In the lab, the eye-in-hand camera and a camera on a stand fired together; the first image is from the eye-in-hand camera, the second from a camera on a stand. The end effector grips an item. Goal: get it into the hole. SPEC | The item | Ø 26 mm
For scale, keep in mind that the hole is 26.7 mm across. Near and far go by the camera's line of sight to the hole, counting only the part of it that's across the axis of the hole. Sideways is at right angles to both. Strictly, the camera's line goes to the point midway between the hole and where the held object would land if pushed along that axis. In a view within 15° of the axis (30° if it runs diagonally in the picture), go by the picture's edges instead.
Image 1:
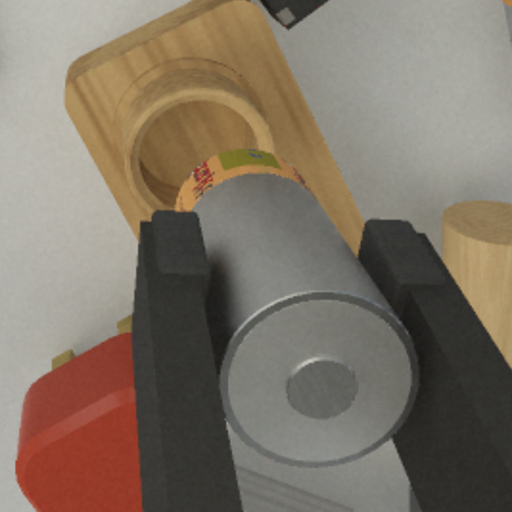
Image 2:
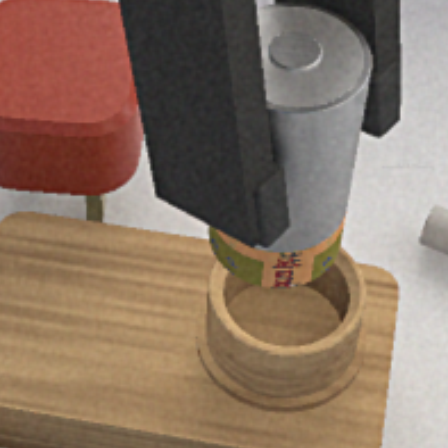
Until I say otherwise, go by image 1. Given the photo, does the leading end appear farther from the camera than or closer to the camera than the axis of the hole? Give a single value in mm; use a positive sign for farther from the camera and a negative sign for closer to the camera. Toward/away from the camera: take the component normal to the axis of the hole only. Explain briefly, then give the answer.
Image 1: leading end at (242, 212), hole at (200, 161)
Image 2: leading end at (274, 235), hole at (287, 288)
Let g be the gap along the axis, d the offset away from image 1's camera, and s the offset to the right in image 1
s ≈ 3.9 mm
In image 1 it looks 11.7 mm out along the axis: 0.39 g + 0.92 d - 0.03 s = 11.7
In image 2 it looks 10.0 mm out along the axis: 0.58 g + 0.09 d - 0.81 s = 10.0
Solving: g = 22.2 mm, d = 3.5 mm
So: 3.5

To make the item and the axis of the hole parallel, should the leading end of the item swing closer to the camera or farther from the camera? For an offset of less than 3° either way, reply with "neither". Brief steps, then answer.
Leading end at (242, 212)
50 mm back along its center line: (319, 383)
If it were straight, that would be at (320, 383)
The difference has a component of 0.5 px closer to the camera
At about 6.86 px/mm, that's 0.5 / 6.86 = 0.1 mm
Its back end leans asin(0.1 / 50) = 0° that way
So: neither

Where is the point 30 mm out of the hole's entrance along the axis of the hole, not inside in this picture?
(224, 223)

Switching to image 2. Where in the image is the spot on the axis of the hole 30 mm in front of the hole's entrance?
(298, 198)

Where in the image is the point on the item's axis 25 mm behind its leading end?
(283, 151)

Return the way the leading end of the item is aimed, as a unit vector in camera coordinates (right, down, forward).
[0.00, 0.60, 0.80]

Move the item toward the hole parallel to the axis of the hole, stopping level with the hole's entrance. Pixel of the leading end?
(267, 299)

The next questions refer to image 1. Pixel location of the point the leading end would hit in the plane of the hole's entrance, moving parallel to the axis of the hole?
(222, 167)

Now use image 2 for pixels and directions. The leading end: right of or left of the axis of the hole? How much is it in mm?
3.8 mm left

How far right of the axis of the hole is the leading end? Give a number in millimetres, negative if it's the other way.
-3.8
